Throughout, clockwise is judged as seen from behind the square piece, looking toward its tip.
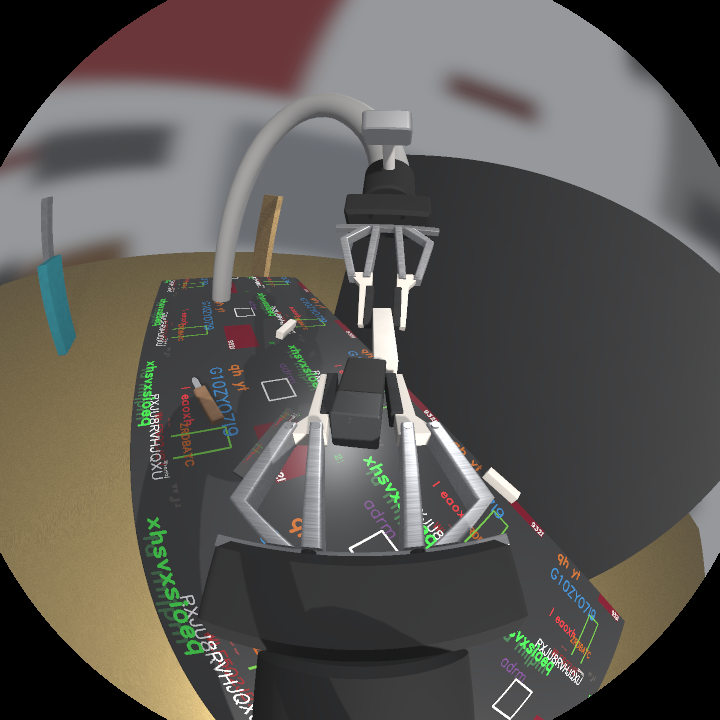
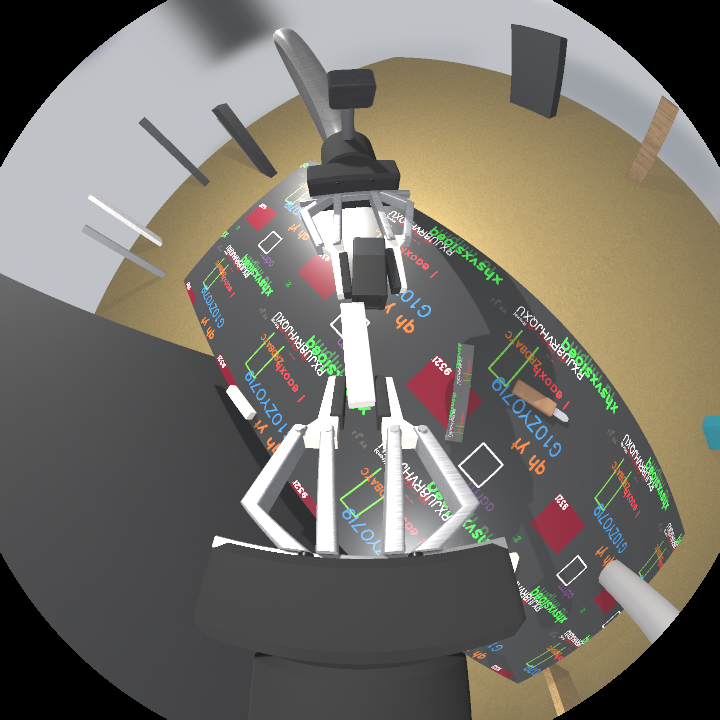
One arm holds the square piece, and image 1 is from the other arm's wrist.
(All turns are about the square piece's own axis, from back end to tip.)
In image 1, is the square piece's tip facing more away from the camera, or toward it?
toward
